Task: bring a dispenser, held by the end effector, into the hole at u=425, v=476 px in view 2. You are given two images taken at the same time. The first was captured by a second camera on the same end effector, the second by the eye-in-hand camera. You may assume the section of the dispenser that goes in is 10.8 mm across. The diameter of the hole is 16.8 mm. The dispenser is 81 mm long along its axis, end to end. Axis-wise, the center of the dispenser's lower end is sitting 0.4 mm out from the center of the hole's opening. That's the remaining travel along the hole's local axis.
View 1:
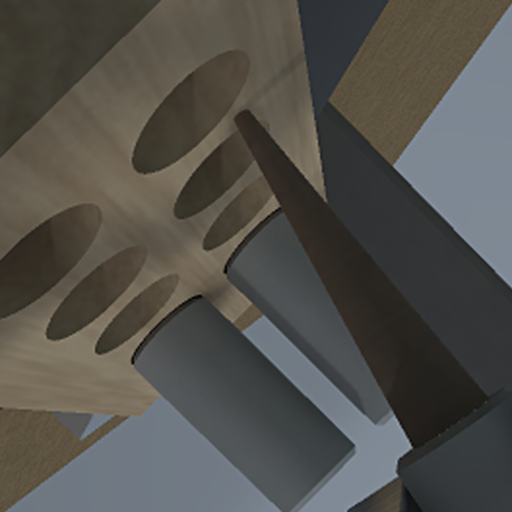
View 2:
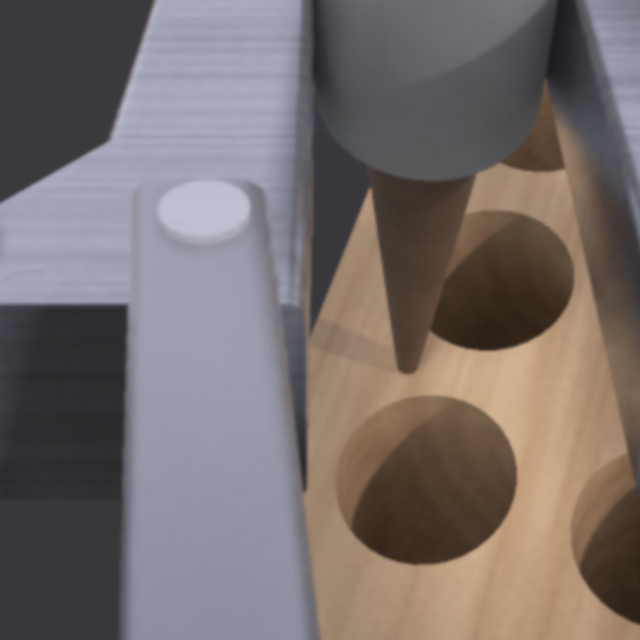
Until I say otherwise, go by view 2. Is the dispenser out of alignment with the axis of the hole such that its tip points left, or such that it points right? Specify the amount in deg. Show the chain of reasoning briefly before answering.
Tip at (407, 364)
50 mm back along its center line: (431, 35)
If it were straight, that would be at (312, 8)
The difference has a component of 106.6 px right
At about 13.51 px/mm, that's 106.6 / 13.51 = 7.9 mm
Its back end leans asin(7.9 / 50) = 9° that way, so its tip points left
Answer: left, 9°

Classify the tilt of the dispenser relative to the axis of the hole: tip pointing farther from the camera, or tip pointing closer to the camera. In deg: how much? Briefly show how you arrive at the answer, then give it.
Tip at (407, 364)
50 mm back along its center line: (431, 35)
If it were straight, that would be at (312, 8)
The difference has a component of 48.7 px closer to the camera
At about 9.7 px/mm, that's 48.7 / 9.7 = 5.0 mm
Its back end leans asin(5.0 / 50) = 6° that way, so its tip points farther from the camera
Answer: farther, 6°

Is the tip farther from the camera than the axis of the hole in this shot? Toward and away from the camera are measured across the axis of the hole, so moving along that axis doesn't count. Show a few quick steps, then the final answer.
View 2: tip at (407, 364), hole at (425, 476)
View 1: tip at (241, 115), hole at (192, 113)
Let g be the gap along the axis, d the offset away from view 2's camera, and s the offset to the right in view 2
s ≈ 1.1 mm
In view 2 it looks 10.4 mm out along the axis: 0.48 g + 0.88 d - 0.01 s = 10.4
In view 1 it looks 3.9 mm out along the axis: 0.95 g + 0.29 d + 0.14 s = 3.9
Solving: g = 0.4 mm, d = 11.6 mm
Answer: yes
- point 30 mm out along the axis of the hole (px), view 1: (397, 320)
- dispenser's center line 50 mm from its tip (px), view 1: (484, 473)
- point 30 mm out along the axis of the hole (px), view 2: (374, 291)
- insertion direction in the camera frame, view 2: [0.18, 0.70, 0.69]
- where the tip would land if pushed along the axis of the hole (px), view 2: (408, 366)
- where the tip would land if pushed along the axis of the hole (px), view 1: (239, 113)

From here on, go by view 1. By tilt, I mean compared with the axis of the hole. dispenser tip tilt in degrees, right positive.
11
